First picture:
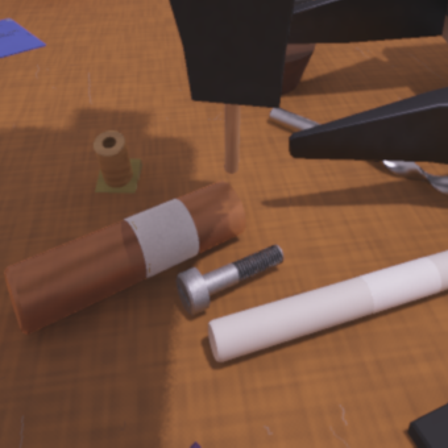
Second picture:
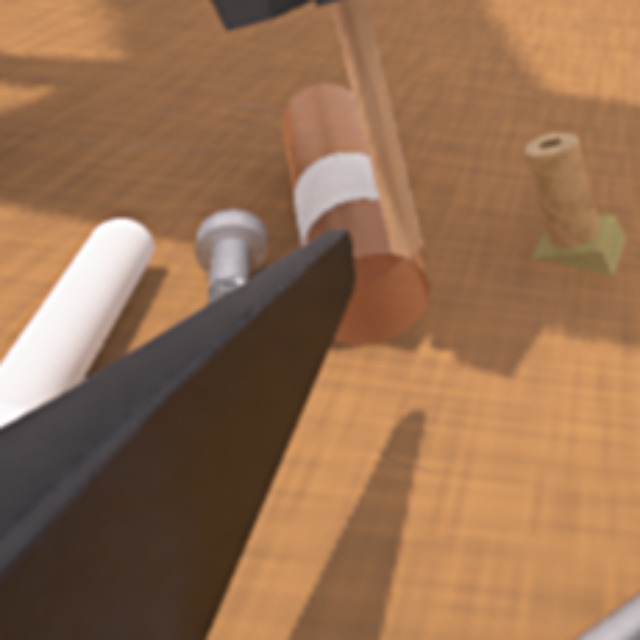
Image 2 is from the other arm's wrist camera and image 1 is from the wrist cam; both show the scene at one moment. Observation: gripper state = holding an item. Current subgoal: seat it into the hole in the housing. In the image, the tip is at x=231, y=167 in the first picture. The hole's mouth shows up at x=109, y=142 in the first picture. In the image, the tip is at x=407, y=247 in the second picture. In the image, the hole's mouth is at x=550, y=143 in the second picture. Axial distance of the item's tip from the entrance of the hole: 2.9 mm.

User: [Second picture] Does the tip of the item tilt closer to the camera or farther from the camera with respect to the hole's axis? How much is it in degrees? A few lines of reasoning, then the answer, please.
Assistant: Tip at x=407, y=247
30 mm back along its center line: x=363, y=62
If it were straight, that would be at x=345, y=63
The difference has a component of 2.6 px closer to the camera
At about 1.65 px/mm, that's 2.6 / 1.65 = 1.6 mm
Its back end leans asin(1.6 / 30) = 3° that way, so its tip points farther from the camera
=> Farther, 3°

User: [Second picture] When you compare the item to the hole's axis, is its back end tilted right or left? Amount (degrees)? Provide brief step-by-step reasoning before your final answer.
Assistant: Tip at x=407, y=247
30 mm back along its center line: x=363, y=62
If it were straight, that would be at x=345, y=63
The difference has a component of 18.0 px right
At about 7.3 px/mm, that's 18.0 / 7.3 = 2.5 mm
Its back end leans asin(2.5 / 30) = 5° that way, so its tip points left
=> Right, 5°

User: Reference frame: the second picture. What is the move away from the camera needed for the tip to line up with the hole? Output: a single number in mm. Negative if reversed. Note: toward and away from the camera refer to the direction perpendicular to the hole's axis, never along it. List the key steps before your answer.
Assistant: The second picture: tip at x=407, y=247, hole at x=550, y=143
The first picture: tip at x=231, y=167, hole at x=109, y=142
Let g be the gap along the axis, d the offset away from the second picture's camera, and s the offset to the right in the second picture
s ≈ -28.3 mm
In the second picture it looks -9.9 mm out along the axis: 0.94 g + 0.35 d + 0.03 s = -9.9
In the first picture it looks 34.7 mm across the axis (right is positive): -1.0 d - 0.06 s = 34.7
Solving: g = 2.7 mm, d = -33.0 mm
=> 33.0
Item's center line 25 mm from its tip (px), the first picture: x=232, y=114
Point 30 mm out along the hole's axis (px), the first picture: x=92, y=84
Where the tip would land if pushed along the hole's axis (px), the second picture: x=412, y=263
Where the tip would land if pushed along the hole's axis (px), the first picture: x=231, y=172

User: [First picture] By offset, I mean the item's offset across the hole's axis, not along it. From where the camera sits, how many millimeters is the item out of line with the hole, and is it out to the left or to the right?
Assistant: 38.6 mm, to the right

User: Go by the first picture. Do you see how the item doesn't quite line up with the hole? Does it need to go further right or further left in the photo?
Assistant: It needs to go further left.
